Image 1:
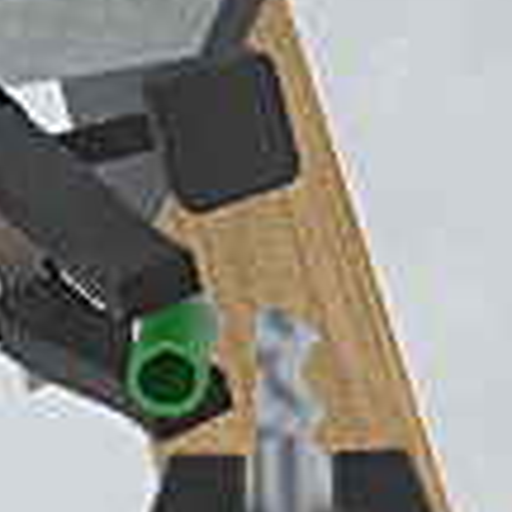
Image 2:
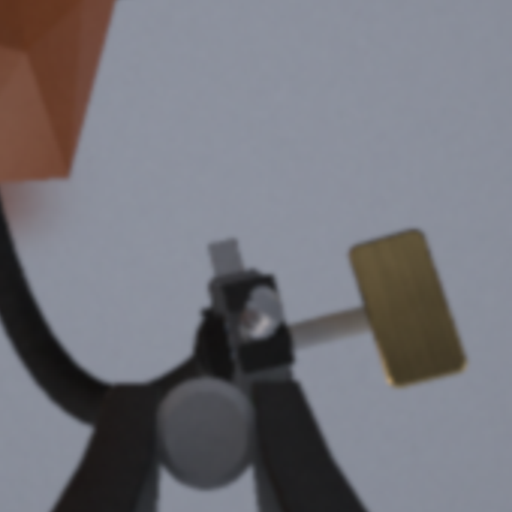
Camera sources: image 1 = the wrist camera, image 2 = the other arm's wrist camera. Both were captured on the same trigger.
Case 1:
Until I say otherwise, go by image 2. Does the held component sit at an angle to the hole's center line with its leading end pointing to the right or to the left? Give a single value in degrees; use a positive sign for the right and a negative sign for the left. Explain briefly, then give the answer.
Leading end at (268, 305)
50 mm back along its center line: (258, 322)
If it were straight, that would be at (254, 320)
The difference has a component of 3.6 px to the right
At about 3.46 px/mm, that's 3.6 / 3.46 = 1.0 mm
Its rear end leans asin(1.0 / 50) = 1° that way, so its leading end points to the left
Final answer: -1
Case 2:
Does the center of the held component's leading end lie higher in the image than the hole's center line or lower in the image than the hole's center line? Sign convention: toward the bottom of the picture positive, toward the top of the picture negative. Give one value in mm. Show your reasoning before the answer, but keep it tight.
Leading end at (268, 305), hole at (205, 424)
Gap along the axis ≈ 23.2 mm
Pushed straight in, it lands at (277, 294)
Its miss has a component of 129.7 px toward the top of the picture
Scale that way ≈ 5.32 px/mm
Offset = 129.7 / 5.32 = 24.4 mm
Final answer: -24.4
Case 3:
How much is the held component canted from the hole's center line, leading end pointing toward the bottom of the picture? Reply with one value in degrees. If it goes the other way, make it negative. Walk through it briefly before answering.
Leading end at (268, 305)
50 mm back along its center line: (258, 322)
If it were straight, that would be at (254, 320)
The difference has a component of 1.6 px toward the bottom of the picture
At about 3.53 px/mm, that's 1.6 / 3.53 = 0.5 mm
Its rear end leans asin(0.5 / 50) = 1° that way, so its leading end points toward the top of the picture
Final answer: -1
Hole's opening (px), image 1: (167, 378)
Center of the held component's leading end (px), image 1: (285, 327)
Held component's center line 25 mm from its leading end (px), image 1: (287, 401)
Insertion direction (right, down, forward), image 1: [-0.01, -0.21, 0.98]
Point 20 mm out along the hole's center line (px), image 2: (205, 419)
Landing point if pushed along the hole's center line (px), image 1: (282, 271)
